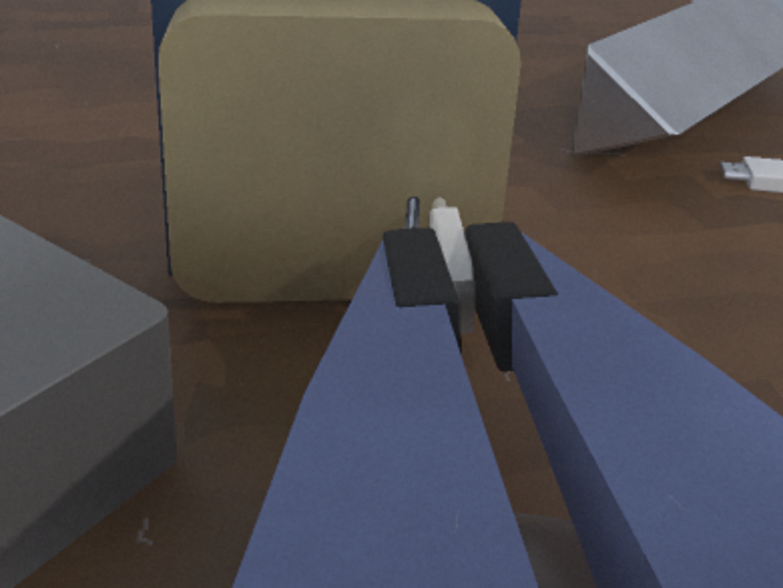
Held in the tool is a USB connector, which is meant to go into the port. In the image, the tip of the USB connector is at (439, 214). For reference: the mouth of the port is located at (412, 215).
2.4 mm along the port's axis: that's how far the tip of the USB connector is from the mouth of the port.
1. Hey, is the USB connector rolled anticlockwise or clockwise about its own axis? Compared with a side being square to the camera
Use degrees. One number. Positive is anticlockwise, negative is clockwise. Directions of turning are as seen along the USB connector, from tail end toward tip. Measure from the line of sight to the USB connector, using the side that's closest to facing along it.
-11.2
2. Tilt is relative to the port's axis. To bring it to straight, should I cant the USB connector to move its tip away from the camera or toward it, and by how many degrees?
Tip away from the camera, 2.8°
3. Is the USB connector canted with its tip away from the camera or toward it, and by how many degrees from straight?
Tip toward the camera, 2.8°
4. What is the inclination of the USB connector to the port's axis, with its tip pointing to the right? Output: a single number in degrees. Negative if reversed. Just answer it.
2.6
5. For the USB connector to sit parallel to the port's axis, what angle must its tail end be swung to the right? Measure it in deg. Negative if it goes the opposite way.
2.6
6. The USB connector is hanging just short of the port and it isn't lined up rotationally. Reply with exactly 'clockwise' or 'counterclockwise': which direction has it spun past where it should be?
counterclockwise
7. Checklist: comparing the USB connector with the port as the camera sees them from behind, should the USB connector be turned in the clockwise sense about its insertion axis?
Yes
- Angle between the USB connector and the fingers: 12.4 deg
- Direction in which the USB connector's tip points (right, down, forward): [-0.08, -0.47, 0.88]
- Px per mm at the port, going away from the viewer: 4.3
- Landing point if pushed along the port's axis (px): (437, 208)
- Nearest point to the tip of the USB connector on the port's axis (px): (414, 220)
